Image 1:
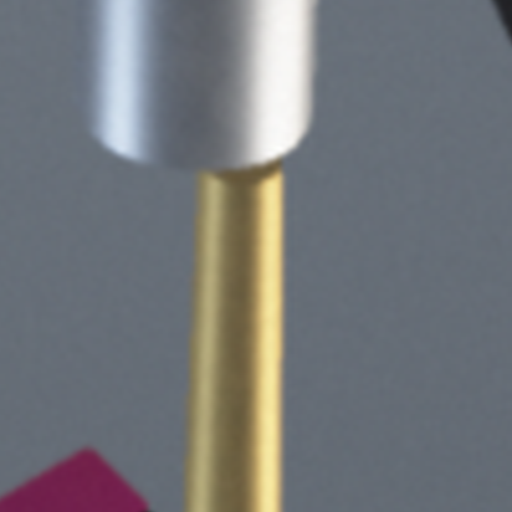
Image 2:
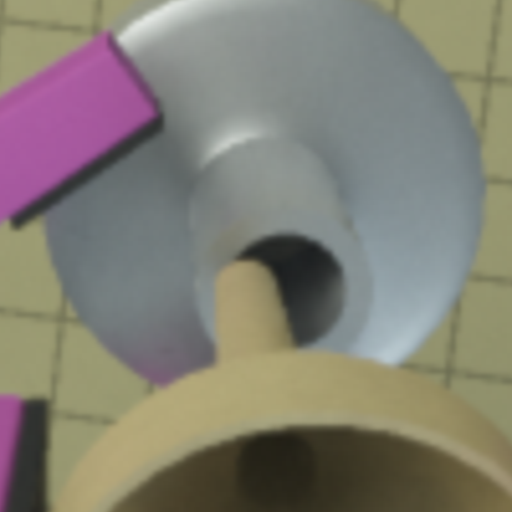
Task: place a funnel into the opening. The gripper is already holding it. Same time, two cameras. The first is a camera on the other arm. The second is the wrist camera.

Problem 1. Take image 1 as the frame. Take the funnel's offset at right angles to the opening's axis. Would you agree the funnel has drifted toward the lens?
Yes
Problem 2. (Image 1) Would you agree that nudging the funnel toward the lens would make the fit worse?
Yes
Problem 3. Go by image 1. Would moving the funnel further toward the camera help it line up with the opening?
No
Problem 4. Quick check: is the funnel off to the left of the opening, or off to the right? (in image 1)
It's off to the right.
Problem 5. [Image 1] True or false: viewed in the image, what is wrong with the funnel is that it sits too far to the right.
True
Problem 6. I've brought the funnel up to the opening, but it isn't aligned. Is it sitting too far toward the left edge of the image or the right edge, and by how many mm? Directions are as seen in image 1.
The right edge, 4 mm
